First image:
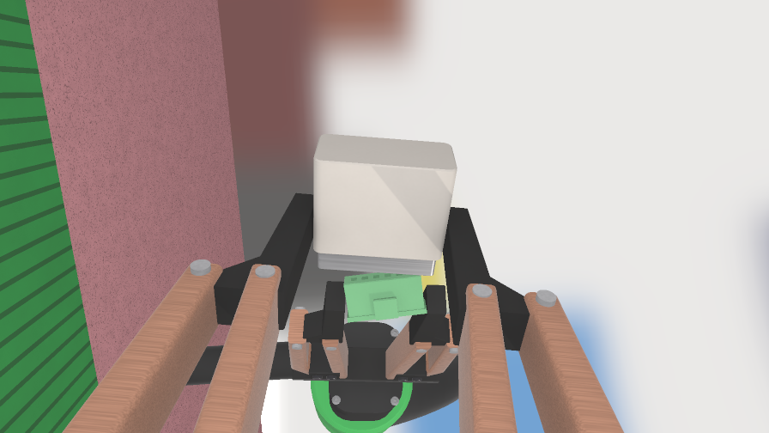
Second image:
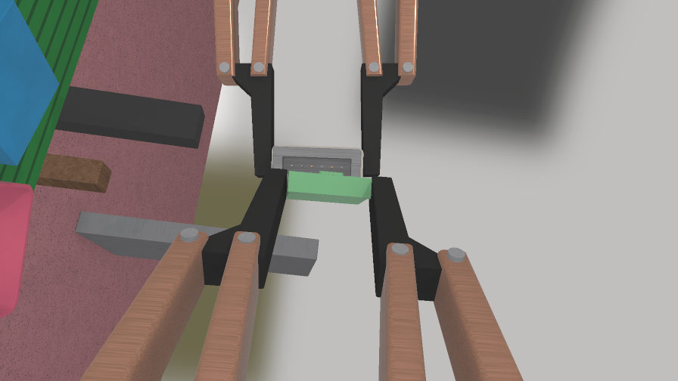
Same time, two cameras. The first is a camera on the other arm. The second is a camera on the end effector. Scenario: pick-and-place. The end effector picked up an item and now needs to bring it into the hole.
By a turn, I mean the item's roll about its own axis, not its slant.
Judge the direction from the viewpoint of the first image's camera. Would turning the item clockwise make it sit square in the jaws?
No
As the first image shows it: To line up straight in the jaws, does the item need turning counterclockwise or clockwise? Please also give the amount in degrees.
2.0 degrees counterclockwise
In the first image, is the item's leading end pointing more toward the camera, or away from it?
Toward
